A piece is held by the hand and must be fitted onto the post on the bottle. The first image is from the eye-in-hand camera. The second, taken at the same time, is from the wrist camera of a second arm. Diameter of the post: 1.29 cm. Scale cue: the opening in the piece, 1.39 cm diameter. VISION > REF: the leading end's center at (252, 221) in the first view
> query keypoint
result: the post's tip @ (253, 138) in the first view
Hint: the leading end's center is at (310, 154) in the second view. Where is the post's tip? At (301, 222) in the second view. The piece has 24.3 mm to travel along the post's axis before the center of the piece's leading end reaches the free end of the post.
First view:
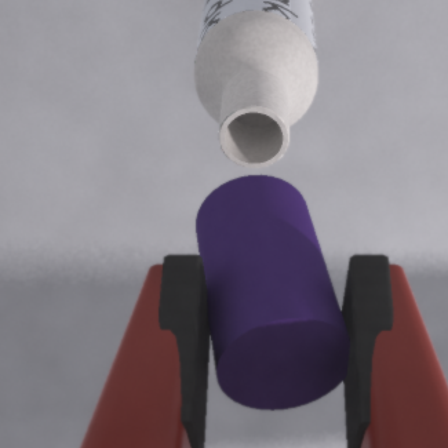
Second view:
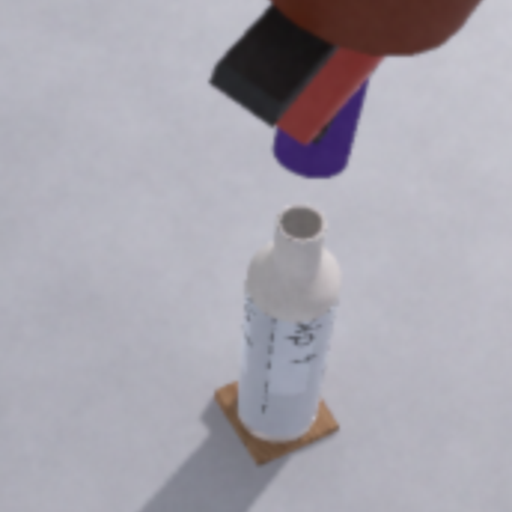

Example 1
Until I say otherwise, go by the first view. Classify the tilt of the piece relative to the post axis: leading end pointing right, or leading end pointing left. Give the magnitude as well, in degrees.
Left, 9°

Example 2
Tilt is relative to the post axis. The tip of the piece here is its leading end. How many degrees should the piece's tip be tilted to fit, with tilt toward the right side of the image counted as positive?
9°

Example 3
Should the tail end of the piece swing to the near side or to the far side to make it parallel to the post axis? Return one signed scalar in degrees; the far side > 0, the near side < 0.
0

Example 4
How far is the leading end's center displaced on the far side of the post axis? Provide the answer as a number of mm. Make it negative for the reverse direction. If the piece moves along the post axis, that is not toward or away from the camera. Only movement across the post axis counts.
-0.1
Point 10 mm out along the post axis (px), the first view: (252, 170)
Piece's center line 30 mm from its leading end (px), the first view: (285, 365)
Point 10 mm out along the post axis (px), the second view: (305, 196)
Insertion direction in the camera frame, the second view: [-0.11, 0.57, 0.81]
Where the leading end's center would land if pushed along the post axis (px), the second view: (301, 222)
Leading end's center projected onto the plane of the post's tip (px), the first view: (254, 138)
